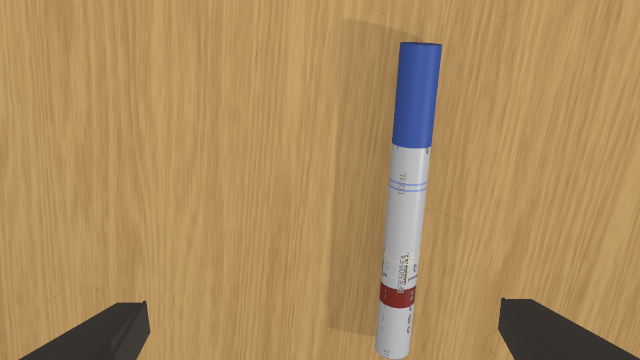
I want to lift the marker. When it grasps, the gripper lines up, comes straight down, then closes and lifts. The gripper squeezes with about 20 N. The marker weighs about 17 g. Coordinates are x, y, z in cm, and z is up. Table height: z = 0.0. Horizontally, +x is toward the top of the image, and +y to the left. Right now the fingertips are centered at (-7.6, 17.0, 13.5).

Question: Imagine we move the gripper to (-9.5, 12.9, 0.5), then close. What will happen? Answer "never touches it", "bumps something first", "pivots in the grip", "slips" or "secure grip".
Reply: secure grip

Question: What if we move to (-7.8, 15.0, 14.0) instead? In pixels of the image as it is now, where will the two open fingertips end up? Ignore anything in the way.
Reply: (253, 339) and (620, 336)

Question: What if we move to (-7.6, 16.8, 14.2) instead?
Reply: (146, 337) and (520, 334)
